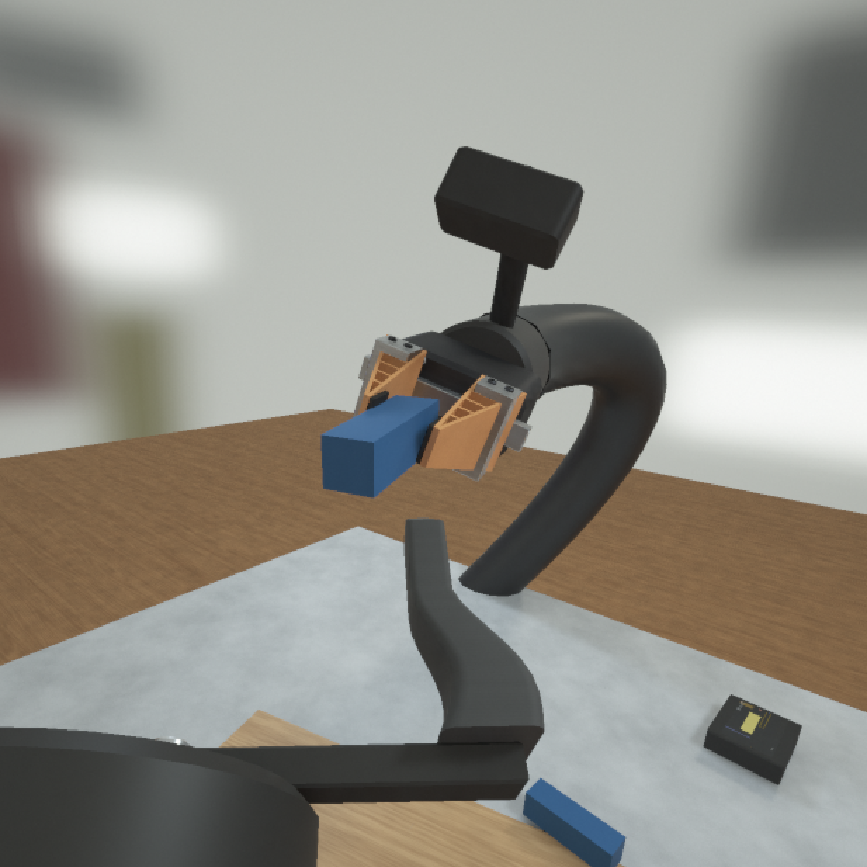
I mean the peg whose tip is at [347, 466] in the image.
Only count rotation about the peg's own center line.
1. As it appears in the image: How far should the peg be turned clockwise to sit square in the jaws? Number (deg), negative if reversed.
18
